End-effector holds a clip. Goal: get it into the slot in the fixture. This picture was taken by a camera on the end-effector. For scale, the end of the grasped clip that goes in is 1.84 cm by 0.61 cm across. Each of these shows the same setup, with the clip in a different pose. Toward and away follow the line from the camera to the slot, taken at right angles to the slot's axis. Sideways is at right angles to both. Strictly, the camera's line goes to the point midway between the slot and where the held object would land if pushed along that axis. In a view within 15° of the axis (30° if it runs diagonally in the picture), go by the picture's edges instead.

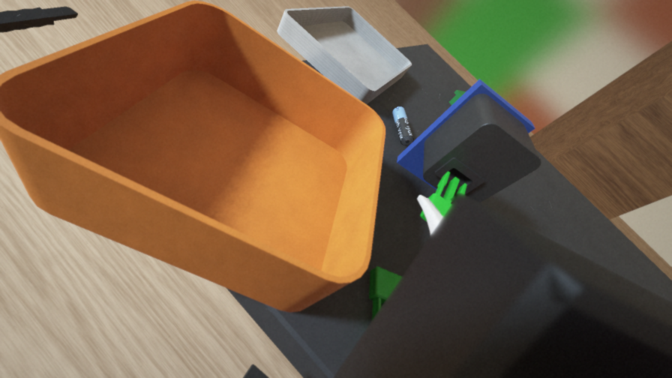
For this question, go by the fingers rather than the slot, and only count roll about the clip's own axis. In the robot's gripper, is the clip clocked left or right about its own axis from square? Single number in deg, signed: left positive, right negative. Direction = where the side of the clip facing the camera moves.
0
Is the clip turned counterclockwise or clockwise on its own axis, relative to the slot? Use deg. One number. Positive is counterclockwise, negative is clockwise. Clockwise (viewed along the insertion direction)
9
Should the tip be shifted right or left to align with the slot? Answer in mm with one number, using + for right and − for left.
3.4

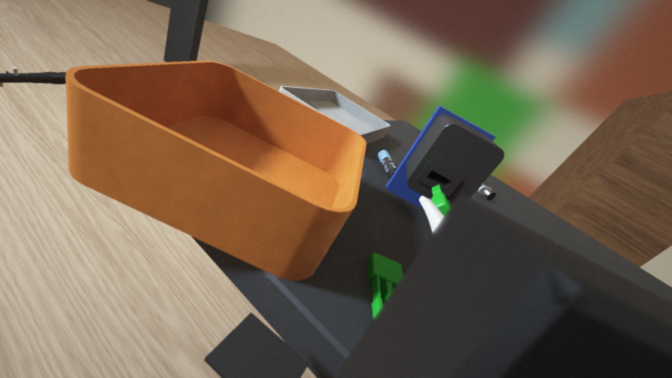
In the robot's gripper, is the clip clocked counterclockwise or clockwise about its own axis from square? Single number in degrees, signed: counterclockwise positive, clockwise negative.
-30
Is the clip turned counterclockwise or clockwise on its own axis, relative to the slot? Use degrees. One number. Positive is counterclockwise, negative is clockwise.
-29
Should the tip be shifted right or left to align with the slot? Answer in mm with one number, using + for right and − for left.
3.0

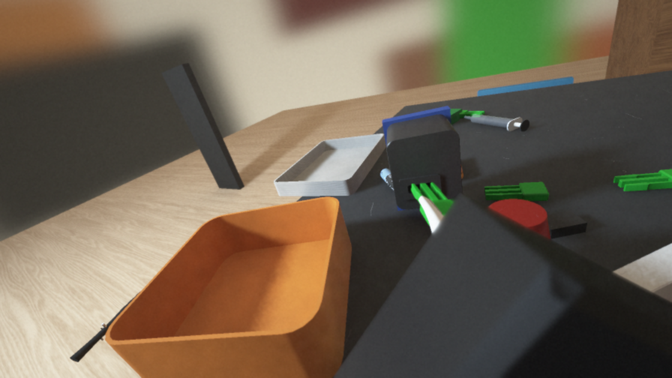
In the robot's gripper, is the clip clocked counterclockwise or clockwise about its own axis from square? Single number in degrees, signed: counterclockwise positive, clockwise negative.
29
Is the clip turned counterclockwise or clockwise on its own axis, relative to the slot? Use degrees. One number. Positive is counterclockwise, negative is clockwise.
-12
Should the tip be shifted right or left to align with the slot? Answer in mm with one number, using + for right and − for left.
-1.6

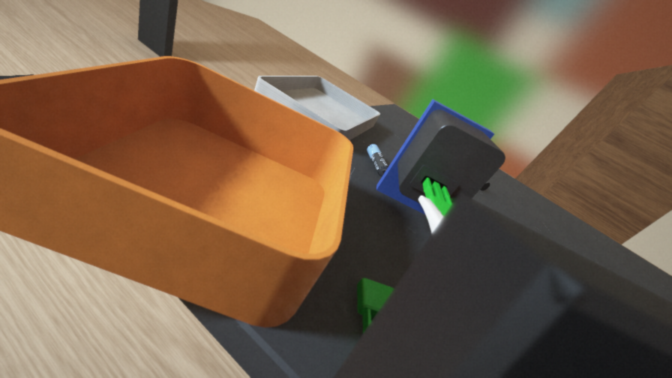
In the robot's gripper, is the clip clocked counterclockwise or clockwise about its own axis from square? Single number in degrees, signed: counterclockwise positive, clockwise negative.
0
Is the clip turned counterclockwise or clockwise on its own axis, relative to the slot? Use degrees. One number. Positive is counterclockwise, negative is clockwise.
0
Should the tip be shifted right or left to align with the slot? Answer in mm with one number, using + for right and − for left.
0.0

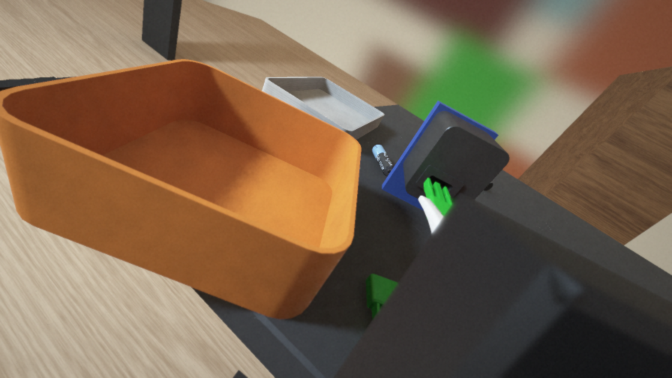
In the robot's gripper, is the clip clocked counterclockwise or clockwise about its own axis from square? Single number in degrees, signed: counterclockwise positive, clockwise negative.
0
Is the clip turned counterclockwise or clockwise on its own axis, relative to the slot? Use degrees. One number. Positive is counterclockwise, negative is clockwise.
0
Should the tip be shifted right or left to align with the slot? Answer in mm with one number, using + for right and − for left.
3.5
